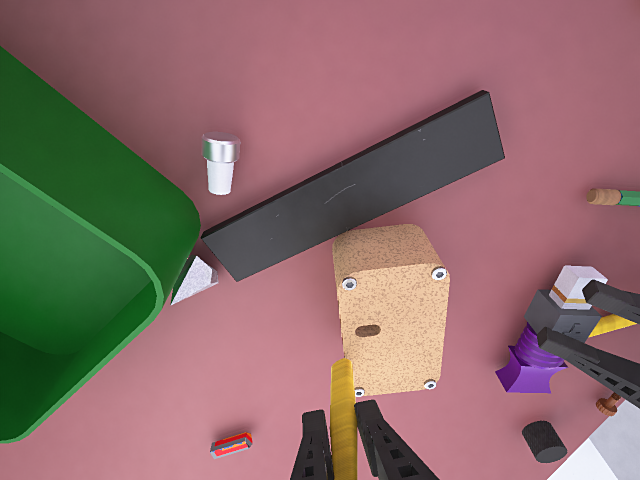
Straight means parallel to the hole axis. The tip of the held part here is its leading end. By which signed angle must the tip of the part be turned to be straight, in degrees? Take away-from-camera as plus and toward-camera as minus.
-21°
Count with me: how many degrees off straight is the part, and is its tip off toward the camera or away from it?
21 degrees, away from the camera.
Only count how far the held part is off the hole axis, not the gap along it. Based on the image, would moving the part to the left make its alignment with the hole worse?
Yes
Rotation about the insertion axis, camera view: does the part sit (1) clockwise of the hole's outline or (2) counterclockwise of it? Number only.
2
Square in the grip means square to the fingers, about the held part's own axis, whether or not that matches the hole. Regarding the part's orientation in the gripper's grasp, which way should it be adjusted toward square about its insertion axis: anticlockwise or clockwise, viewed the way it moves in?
Clockwise
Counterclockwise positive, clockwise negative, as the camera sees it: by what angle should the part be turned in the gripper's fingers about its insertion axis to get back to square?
-19°
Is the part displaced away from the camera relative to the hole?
Yes
